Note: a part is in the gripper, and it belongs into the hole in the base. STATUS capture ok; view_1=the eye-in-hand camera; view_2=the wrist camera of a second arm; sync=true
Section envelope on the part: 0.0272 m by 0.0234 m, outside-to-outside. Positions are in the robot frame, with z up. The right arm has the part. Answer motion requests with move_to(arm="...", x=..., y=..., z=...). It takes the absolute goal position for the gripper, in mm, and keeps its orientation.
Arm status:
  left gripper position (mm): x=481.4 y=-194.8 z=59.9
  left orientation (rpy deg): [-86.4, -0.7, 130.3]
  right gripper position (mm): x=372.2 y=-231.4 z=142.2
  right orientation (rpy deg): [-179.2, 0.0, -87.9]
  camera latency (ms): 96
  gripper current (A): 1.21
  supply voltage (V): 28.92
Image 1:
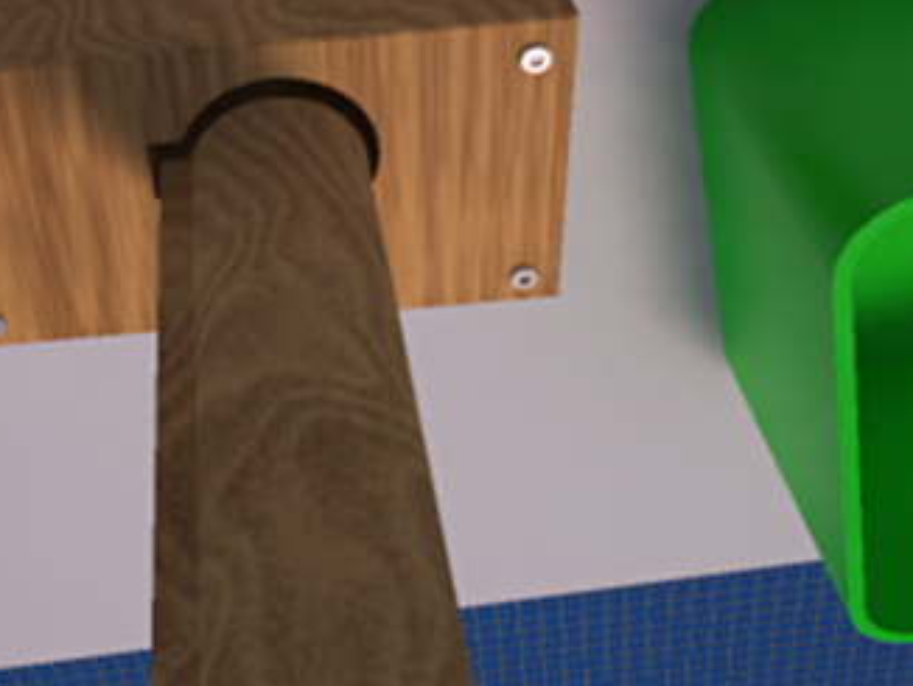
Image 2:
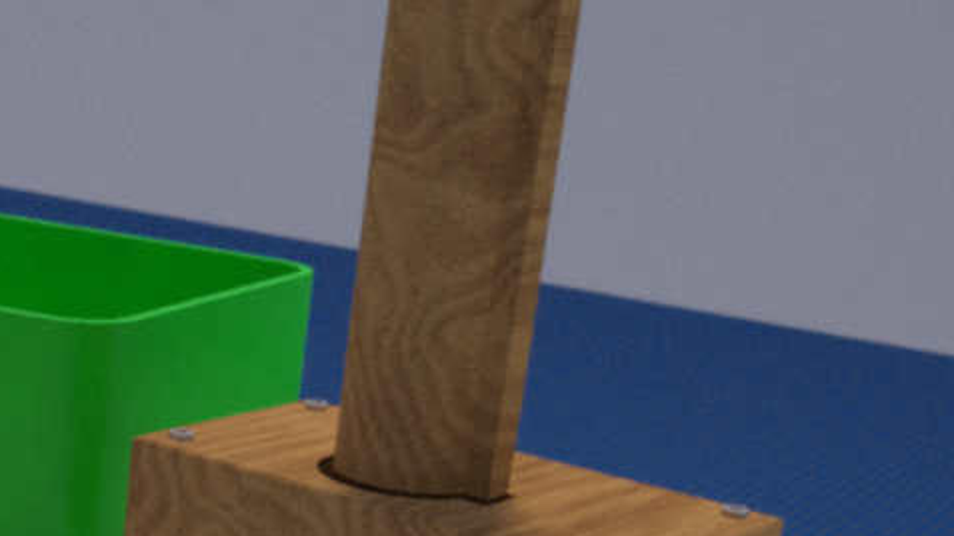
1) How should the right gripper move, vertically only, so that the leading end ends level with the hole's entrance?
move_to(arm="right", x=372.2, y=-231.4, z=142.1)
